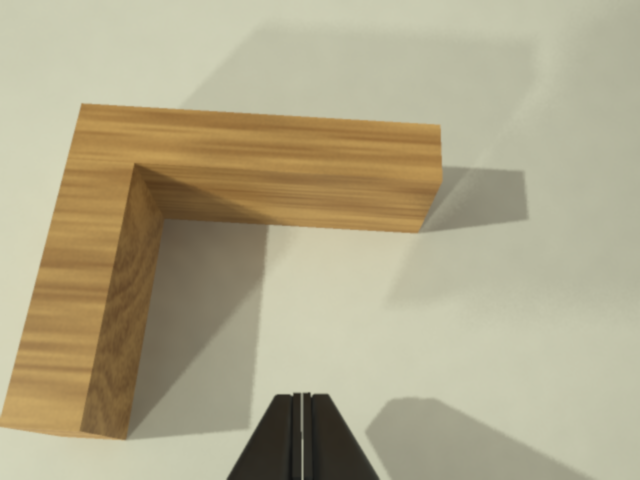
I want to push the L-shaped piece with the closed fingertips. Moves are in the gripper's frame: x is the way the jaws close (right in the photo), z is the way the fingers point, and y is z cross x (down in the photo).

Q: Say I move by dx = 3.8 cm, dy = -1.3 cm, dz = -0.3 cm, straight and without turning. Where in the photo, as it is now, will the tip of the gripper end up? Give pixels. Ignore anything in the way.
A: [488, 364]

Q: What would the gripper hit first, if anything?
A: Nothing
